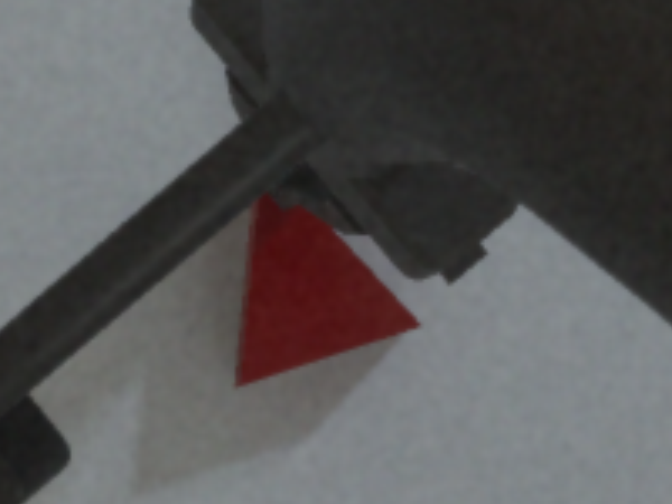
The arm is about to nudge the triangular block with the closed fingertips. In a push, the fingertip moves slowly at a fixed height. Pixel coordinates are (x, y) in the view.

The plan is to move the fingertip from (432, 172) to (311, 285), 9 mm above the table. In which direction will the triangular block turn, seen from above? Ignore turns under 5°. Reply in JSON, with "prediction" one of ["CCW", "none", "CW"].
{"prediction": "none"}
